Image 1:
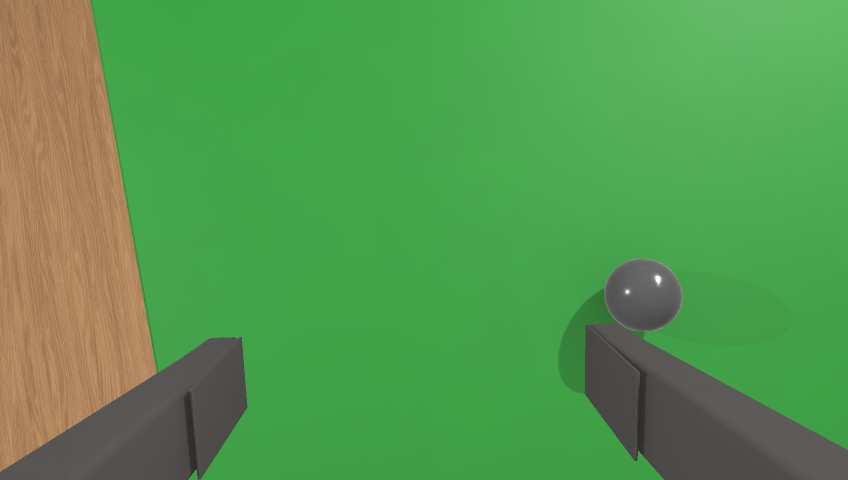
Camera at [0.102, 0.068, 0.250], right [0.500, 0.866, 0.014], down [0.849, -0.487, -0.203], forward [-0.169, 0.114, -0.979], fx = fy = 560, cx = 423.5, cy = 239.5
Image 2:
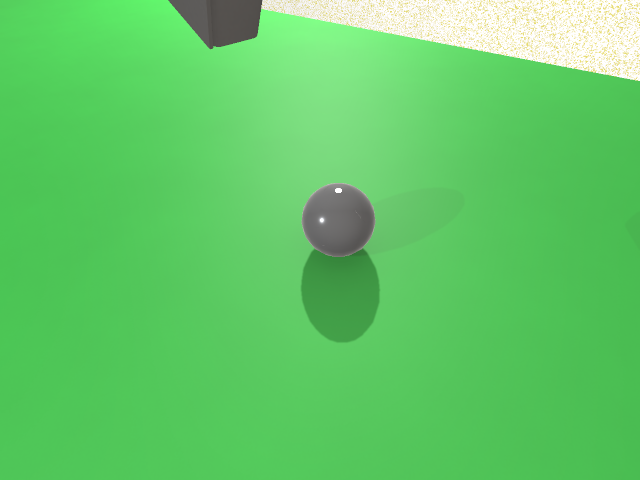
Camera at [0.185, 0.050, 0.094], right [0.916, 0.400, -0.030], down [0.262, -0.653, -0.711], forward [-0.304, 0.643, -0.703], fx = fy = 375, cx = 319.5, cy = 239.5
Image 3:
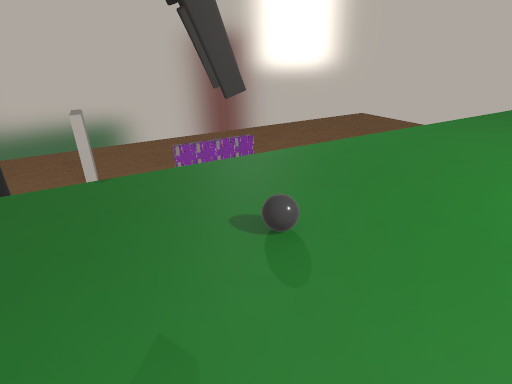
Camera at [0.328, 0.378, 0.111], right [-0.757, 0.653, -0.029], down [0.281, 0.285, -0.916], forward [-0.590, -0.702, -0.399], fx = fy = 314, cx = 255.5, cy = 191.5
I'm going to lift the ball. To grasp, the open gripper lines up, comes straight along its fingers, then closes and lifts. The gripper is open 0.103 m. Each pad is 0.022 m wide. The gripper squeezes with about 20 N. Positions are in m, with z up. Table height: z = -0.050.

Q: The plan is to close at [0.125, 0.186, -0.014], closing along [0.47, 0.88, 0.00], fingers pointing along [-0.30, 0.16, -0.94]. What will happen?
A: It slips out of the fingers as they lift.
